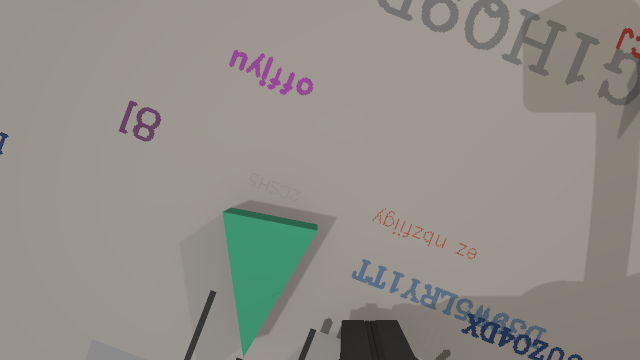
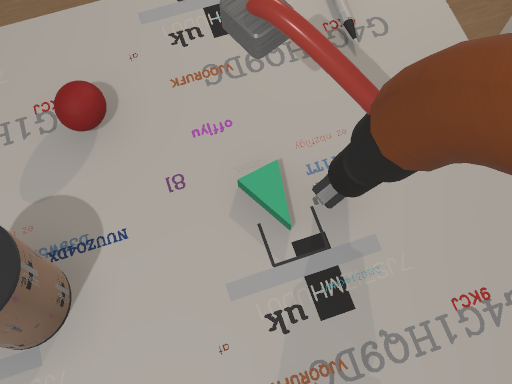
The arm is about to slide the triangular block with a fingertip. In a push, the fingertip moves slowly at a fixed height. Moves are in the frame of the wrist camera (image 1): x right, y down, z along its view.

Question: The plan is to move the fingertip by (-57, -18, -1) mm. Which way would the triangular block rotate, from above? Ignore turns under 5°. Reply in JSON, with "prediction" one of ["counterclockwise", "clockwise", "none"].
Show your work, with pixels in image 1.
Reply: The push goes from (368, 336) to (236, 295).
In image 1, it goes mostly left.
The center of mass is at (263, 262).
The push's line passes below the center of mass.
Pushing left, below the center of mass, turns it clockwise.
Answer: {"prediction": "clockwise"}
